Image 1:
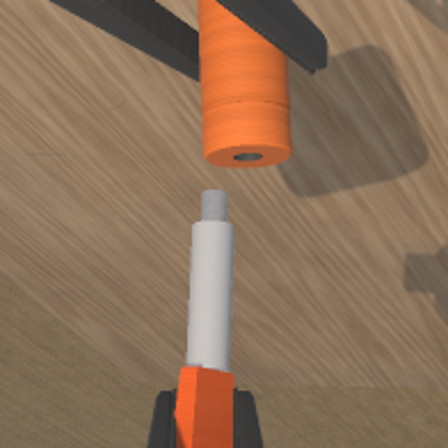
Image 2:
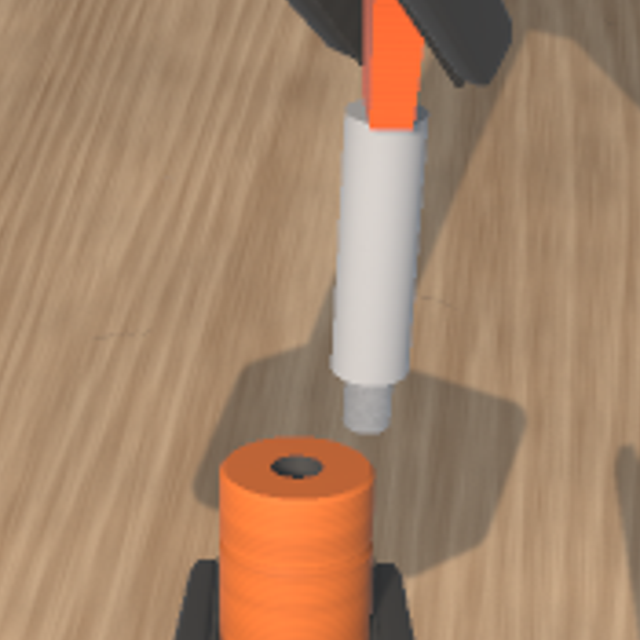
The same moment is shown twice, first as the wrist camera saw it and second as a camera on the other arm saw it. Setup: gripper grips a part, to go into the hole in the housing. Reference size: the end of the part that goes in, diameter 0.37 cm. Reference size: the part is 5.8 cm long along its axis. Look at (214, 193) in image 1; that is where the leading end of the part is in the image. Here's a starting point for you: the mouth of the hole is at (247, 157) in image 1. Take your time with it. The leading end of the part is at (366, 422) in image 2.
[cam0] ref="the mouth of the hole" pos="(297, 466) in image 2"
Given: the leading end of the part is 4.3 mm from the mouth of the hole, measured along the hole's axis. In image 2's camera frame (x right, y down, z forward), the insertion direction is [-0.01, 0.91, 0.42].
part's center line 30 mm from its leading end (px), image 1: (206, 406)
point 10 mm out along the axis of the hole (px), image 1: (250, 228)
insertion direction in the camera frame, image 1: [-0.04, -0.99, 0.12]
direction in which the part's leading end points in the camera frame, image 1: [0.04, -0.98, 0.17]
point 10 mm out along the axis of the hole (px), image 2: (299, 348)
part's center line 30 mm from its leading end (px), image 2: (391, 42)
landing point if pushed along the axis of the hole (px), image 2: (364, 472)
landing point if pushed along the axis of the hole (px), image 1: (213, 163)

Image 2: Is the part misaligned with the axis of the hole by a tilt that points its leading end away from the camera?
yes

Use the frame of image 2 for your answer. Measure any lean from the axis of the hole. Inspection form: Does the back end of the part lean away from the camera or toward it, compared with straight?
The back end leans 5° toward the camera.

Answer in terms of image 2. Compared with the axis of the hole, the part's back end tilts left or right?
right
